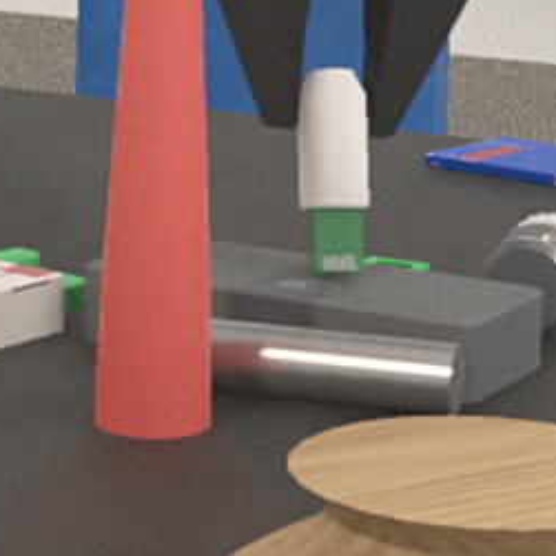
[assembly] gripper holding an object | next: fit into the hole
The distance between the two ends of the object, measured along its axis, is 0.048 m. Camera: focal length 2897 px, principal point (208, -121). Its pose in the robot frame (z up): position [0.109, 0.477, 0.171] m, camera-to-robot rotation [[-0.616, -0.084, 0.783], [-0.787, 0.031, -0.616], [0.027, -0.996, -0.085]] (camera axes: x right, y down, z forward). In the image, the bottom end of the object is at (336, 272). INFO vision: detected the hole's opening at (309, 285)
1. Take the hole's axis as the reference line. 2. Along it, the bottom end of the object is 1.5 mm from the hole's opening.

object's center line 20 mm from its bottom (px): (333, 188)
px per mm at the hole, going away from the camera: 1.0
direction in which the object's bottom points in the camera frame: [0.02, 0.99, -0.16]
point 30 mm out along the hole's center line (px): (312, 159)
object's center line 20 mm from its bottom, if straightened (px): (338, 189)

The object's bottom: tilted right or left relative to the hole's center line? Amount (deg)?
3.4° right

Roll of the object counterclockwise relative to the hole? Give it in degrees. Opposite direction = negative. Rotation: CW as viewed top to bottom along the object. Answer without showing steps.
42.6

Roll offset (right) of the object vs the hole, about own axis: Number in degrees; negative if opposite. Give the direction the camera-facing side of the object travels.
42.6

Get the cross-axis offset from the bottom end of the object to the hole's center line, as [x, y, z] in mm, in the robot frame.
[-2.1, 10.1, 0.0]

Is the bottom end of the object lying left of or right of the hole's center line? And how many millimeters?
6.3 mm right

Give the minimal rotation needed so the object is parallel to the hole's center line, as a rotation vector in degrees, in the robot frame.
[-6, -13, 0]

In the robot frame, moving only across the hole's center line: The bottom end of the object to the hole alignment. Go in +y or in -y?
+y

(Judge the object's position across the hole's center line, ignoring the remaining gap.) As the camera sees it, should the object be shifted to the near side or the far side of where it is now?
the near side

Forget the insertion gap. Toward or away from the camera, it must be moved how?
Toward the camera

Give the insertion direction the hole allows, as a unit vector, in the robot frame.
[0.00, 0.00, -1.00]

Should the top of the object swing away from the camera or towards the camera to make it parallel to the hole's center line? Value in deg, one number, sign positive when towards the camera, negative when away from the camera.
14.0

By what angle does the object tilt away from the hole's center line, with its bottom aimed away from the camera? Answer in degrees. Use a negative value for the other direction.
-14.0
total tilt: 14.4°
